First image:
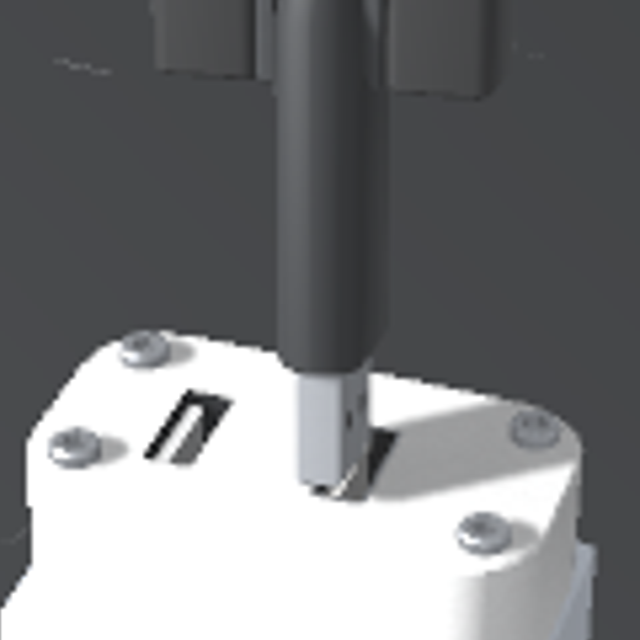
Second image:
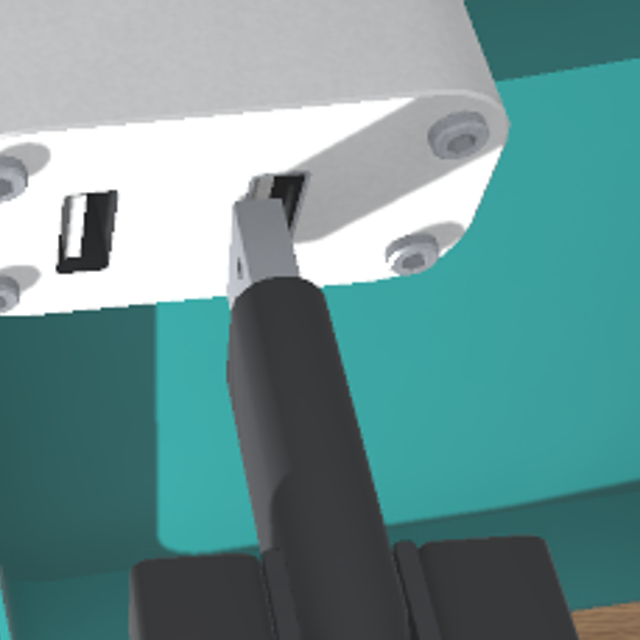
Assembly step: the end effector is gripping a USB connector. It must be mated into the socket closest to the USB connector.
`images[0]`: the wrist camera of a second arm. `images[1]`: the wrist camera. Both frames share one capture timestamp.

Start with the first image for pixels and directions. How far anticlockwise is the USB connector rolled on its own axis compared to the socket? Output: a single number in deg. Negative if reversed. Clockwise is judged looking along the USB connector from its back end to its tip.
3
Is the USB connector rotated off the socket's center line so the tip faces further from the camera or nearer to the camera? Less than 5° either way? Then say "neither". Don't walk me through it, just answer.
nearer
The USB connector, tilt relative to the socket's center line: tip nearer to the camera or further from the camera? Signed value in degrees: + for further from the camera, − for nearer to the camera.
-12
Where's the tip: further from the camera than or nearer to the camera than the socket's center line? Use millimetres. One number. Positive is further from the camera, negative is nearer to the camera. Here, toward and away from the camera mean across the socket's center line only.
-1.9
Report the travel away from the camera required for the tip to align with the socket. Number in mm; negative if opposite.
1.9
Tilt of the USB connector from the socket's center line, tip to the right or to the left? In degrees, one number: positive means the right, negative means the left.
1
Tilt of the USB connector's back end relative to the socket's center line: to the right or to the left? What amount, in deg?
1° left
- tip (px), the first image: [333, 462]
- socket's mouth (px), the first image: [356, 462]
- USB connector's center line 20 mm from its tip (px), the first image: [333, 268]
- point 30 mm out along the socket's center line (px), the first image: [365, 199]
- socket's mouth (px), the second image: [270, 215]
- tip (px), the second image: [253, 244]
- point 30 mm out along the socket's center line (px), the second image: [348, 498]
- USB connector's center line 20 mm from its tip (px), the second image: [289, 403]
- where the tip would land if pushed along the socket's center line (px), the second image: [249, 233]
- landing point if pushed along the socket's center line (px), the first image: [333, 473]
